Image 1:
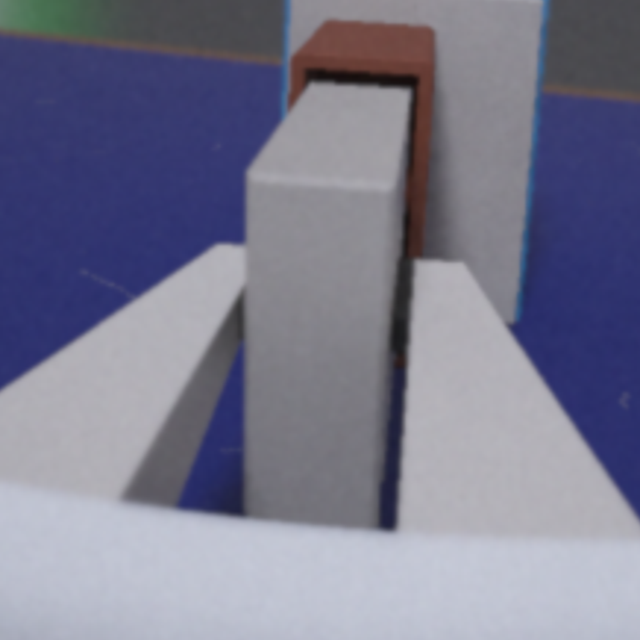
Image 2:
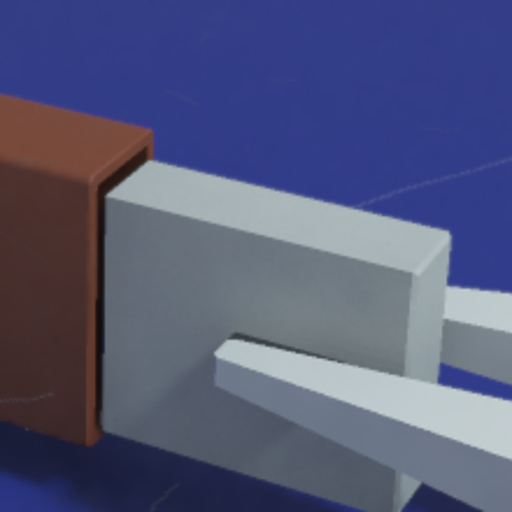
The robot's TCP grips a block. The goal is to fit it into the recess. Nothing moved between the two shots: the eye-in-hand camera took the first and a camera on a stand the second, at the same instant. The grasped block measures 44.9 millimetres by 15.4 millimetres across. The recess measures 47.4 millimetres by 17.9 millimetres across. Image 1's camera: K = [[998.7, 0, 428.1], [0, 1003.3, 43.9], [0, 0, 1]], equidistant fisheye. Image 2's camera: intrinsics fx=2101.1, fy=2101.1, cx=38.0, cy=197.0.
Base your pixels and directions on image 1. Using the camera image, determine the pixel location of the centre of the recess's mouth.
x=354, y=218
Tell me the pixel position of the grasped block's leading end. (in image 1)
x=353, y=224
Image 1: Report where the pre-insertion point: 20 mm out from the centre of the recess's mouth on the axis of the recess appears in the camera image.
x=342, y=262
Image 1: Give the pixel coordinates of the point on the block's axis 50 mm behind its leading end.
x=317, y=362
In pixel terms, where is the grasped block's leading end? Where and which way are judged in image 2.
x=122, y=296
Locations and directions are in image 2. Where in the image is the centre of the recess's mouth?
x=121, y=290
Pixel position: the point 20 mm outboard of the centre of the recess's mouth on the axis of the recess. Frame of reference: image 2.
x=228, y=320
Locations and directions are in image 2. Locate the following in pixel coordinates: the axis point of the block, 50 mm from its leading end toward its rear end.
x=400, y=372
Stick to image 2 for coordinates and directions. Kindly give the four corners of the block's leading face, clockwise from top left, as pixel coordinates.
x=103, y=197, x=143, y=165, x=139, y=386, x=101, y=423
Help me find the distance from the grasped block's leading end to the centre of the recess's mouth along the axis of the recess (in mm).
0.2 mm
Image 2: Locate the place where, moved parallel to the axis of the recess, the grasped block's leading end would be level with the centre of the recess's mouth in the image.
x=121, y=295
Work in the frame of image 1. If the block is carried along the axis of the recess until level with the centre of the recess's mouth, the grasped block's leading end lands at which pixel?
x=354, y=224
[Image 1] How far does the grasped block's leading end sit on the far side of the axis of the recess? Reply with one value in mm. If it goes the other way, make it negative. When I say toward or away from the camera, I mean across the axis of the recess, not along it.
+1.0
